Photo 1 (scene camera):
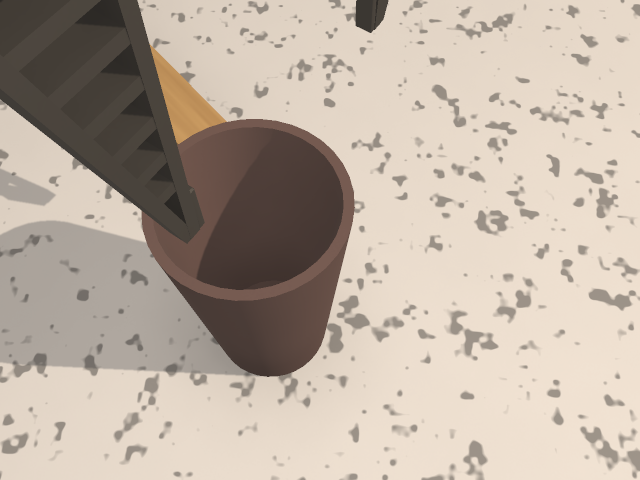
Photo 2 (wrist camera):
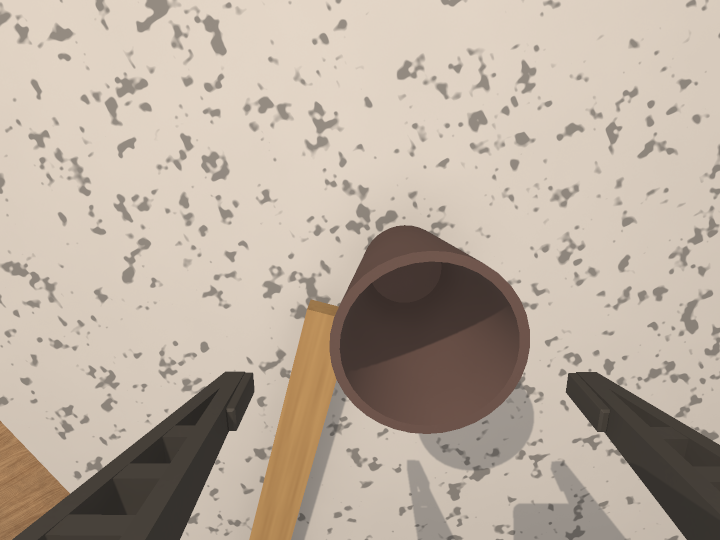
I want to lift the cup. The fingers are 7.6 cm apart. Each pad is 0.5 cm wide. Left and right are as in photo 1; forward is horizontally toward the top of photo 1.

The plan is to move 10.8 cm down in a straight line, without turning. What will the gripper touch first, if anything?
The cup
